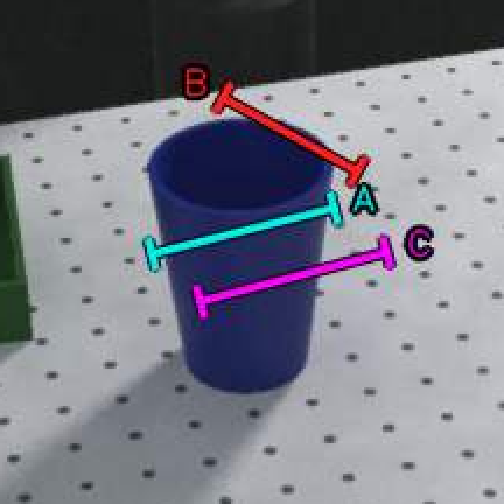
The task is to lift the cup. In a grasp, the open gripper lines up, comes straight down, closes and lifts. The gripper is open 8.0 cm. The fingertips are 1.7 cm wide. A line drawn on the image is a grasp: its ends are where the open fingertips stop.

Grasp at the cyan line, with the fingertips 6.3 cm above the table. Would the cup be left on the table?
No
